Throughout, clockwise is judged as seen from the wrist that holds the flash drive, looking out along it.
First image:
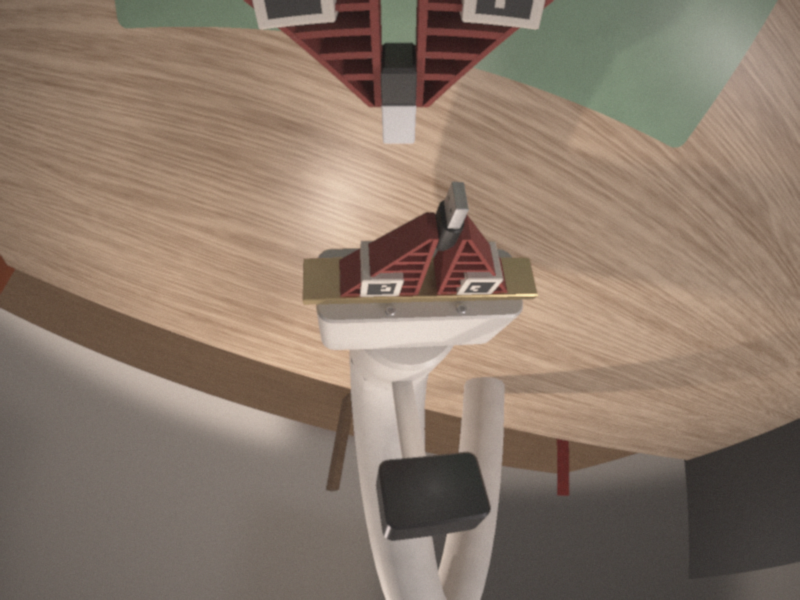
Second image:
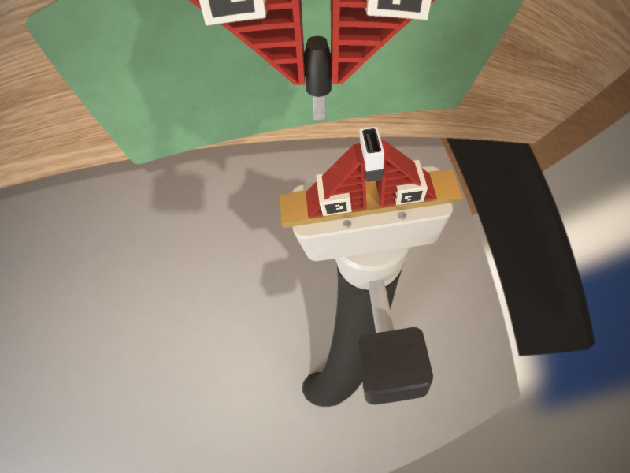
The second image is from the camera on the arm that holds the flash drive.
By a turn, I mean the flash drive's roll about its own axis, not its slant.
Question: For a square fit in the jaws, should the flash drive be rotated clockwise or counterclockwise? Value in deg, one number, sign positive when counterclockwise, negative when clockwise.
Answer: -1.3
